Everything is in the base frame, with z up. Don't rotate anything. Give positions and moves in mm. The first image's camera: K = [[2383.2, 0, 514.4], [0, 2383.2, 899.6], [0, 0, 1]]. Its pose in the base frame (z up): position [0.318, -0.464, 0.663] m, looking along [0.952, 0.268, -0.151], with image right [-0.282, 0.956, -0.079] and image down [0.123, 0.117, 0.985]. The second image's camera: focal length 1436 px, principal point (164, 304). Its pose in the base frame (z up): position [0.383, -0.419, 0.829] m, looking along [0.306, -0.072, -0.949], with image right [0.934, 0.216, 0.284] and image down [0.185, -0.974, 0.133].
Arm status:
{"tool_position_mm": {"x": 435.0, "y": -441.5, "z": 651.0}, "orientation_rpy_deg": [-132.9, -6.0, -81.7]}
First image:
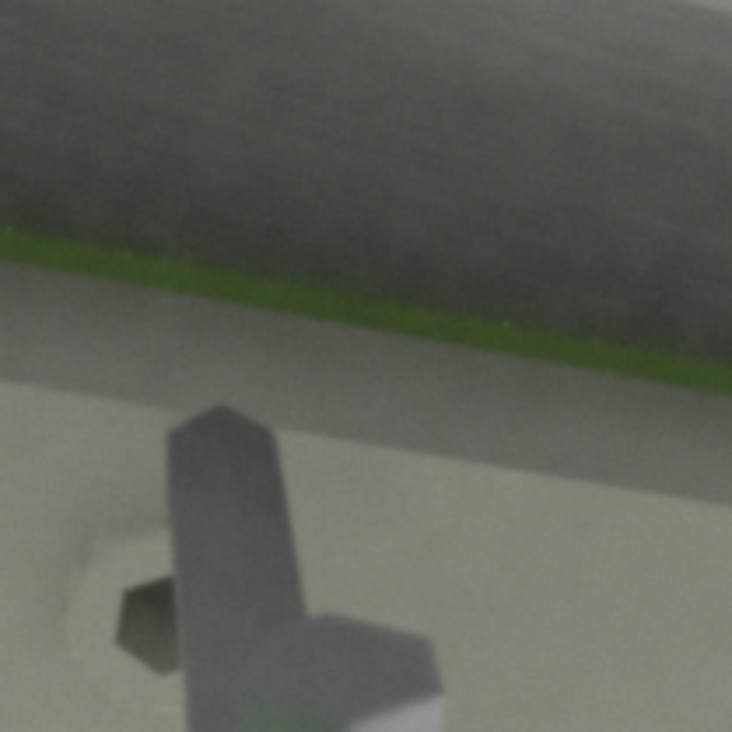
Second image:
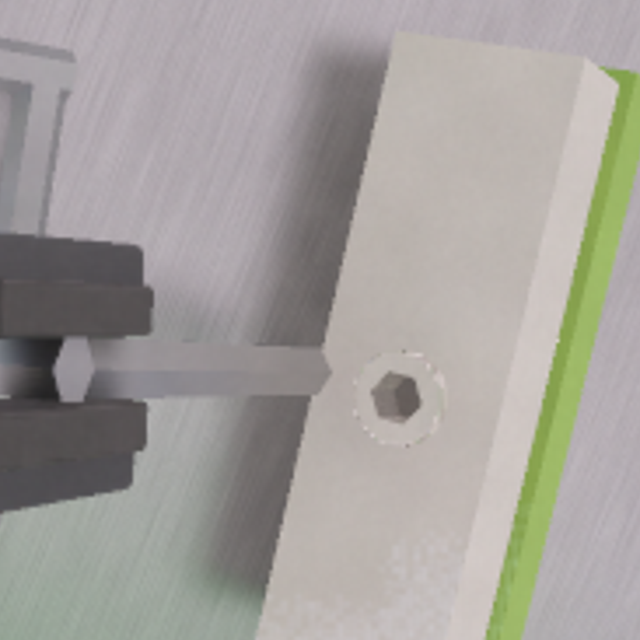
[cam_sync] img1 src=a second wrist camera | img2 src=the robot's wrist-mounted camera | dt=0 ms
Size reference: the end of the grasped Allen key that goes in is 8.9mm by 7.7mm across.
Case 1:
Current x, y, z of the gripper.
{"x": 435.0, "y": -441.5, "z": 651.0}

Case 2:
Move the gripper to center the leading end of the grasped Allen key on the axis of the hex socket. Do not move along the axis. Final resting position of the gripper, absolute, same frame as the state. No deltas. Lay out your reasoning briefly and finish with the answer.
Now at {"x": 435.0, "y": -441.5, "z": 651.0}
Move by {"x": 10.2, "y": -0.8, "z": 11.2}
x: 435.0 + 10.2 = 445.2
y: -441.5 - 0.8 = -442.3
z: 651.0 + 11.2 = 662.2
Answer: {"x": 445.2, "y": -442.3, "z": 662.2}

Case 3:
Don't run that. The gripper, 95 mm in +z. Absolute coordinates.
{"x": 435.0, "y": -441.5, "z": 746.0}
